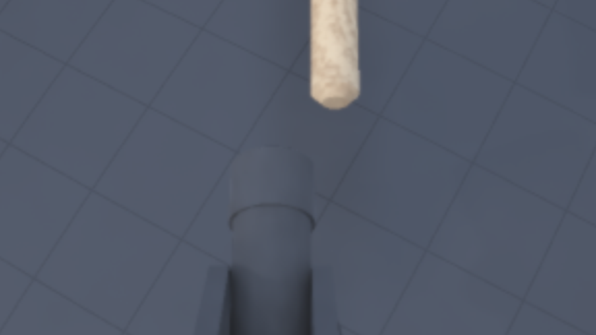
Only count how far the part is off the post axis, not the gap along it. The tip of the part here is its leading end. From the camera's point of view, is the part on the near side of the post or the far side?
The far side.
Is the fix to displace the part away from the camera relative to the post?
No
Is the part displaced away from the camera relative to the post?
Yes
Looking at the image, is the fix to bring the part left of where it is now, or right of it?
The fix is to bring it right.
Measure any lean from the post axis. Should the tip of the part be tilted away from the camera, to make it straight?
No
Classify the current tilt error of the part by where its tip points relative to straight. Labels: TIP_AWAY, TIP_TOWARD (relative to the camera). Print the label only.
TIP_AWAY
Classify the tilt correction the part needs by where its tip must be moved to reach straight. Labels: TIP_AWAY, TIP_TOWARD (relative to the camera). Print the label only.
TIP_TOWARD
